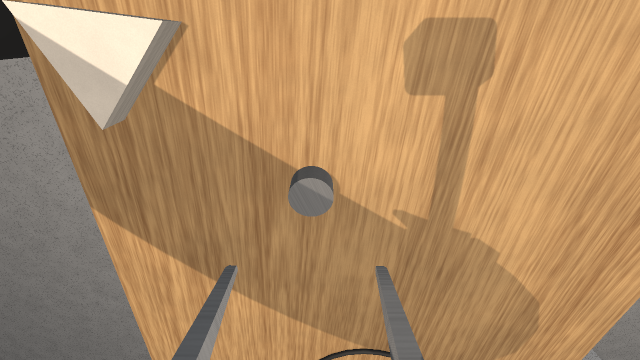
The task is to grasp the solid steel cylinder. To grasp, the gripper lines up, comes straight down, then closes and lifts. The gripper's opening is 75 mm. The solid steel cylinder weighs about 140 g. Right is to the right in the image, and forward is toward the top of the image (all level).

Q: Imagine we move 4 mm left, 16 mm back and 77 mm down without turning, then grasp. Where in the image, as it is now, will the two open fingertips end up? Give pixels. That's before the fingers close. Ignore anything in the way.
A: (260, 210) and (352, 210)

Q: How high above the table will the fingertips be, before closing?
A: 10 mm

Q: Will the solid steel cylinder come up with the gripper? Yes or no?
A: No
